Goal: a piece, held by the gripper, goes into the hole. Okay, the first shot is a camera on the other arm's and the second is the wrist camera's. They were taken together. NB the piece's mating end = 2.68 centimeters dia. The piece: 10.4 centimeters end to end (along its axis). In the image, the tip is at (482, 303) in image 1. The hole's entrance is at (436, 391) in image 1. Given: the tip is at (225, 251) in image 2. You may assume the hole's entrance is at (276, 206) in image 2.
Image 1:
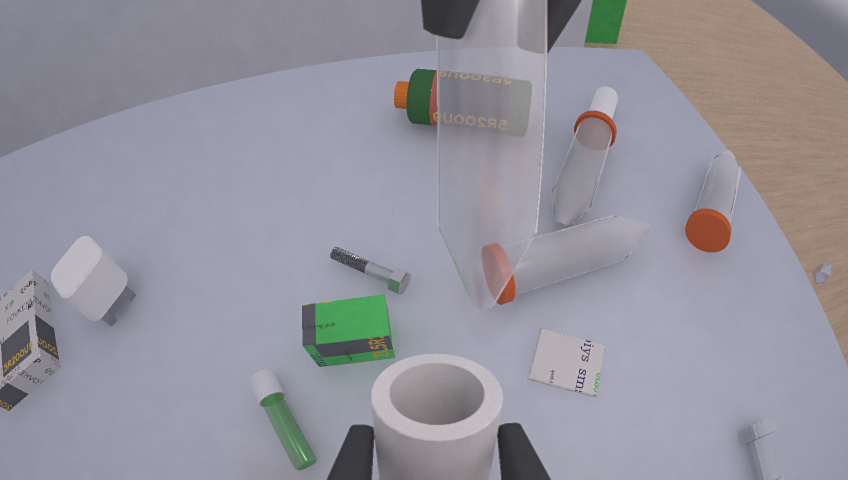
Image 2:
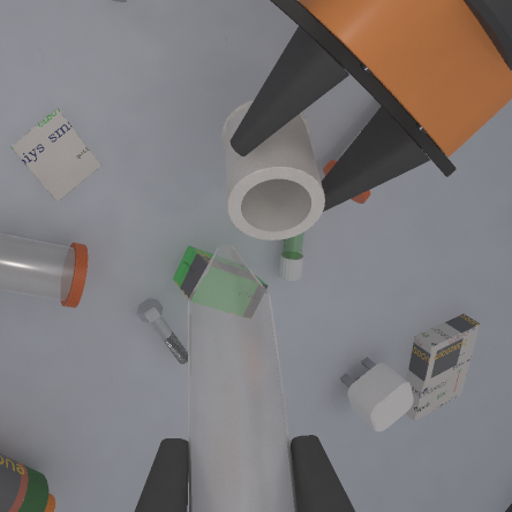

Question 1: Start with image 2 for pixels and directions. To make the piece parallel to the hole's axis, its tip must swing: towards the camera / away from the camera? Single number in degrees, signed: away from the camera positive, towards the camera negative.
-1
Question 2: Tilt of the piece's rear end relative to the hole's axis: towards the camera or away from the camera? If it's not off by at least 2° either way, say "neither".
neither
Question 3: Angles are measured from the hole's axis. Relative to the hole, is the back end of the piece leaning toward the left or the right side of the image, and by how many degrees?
Toward the right side, 2 degrees
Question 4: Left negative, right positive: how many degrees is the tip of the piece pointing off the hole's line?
-2°
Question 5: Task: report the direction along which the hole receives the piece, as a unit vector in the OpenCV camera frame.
[0.00, -0.72, 0.70]
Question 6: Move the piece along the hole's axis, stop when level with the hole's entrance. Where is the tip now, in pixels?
(224, 211)
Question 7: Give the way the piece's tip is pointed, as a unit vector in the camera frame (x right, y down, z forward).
[-0.04, -0.70, 0.71]
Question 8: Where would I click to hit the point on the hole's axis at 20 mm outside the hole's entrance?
(281, 244)
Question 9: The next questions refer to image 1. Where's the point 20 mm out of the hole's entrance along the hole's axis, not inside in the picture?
(438, 334)
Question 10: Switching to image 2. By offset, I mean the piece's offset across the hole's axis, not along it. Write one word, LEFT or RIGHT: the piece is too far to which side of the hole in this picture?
LEFT
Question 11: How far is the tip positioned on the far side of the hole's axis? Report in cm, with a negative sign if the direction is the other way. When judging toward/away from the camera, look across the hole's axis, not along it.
0.0
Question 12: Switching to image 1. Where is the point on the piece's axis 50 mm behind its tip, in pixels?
(490, 130)
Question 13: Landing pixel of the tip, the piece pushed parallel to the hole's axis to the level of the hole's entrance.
(478, 360)
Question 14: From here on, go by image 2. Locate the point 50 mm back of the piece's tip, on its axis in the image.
(234, 375)
